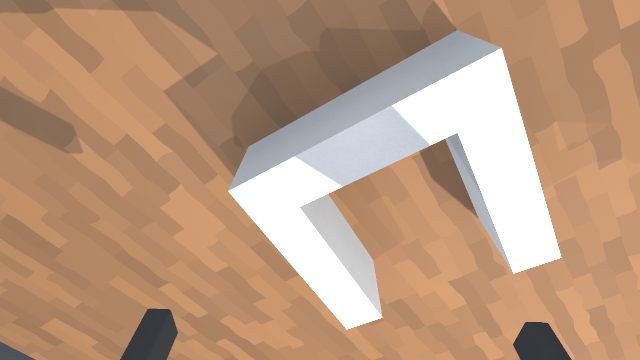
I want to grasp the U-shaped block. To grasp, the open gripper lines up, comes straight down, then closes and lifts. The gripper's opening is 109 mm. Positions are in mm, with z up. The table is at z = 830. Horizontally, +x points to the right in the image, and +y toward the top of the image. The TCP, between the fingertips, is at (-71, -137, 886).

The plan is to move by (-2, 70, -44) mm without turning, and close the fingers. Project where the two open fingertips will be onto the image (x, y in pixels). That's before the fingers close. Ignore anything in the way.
(173, 64) and (512, 75)

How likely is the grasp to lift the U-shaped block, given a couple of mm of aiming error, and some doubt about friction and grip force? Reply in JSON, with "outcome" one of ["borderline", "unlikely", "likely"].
{"outcome": "unlikely"}
